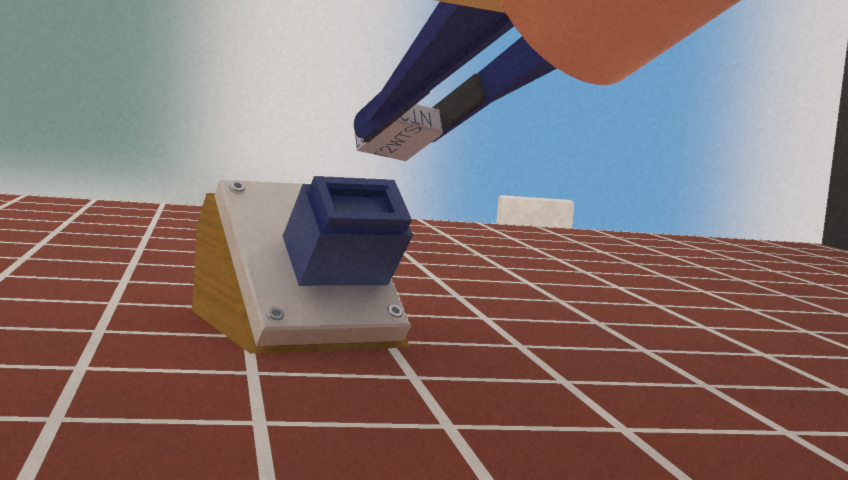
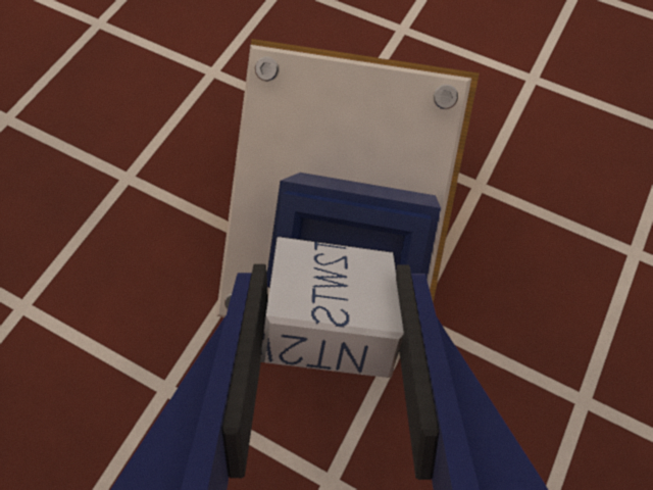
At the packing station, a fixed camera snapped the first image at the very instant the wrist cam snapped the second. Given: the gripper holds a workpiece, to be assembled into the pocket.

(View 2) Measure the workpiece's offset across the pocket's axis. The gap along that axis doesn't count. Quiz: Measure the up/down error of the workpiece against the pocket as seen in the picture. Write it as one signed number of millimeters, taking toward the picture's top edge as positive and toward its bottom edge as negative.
+2.6 mm
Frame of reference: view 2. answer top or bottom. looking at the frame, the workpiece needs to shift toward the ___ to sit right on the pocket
bottom
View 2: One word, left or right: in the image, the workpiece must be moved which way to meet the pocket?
right
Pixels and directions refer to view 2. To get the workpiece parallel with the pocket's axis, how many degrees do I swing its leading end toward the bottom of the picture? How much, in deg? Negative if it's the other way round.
22
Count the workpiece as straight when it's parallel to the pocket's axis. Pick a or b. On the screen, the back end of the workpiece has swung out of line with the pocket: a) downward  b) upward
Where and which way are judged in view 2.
a
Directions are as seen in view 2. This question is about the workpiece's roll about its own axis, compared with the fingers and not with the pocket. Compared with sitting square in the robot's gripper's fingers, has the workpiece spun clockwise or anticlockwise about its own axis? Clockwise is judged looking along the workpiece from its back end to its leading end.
clockwise
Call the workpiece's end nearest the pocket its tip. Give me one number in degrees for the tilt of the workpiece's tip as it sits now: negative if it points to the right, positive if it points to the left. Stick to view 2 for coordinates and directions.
+6°
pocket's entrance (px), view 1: [363, 197]
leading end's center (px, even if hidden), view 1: [379, 145]
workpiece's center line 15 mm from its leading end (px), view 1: [404, 125]
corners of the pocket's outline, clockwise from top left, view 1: [329, 185], [387, 187], [396, 210], [338, 208]
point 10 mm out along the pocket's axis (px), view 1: [372, 177]
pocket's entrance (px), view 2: [347, 253]
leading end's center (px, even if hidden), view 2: [331, 264]
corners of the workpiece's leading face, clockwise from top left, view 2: [281, 238], [387, 253], [378, 288], [276, 274]
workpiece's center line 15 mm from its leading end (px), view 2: [331, 317]
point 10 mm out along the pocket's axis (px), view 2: [343, 263]
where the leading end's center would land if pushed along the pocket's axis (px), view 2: [343, 241]
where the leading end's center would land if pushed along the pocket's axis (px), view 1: [358, 193]
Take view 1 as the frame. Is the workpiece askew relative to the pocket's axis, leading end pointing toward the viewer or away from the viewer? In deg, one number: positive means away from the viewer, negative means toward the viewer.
13
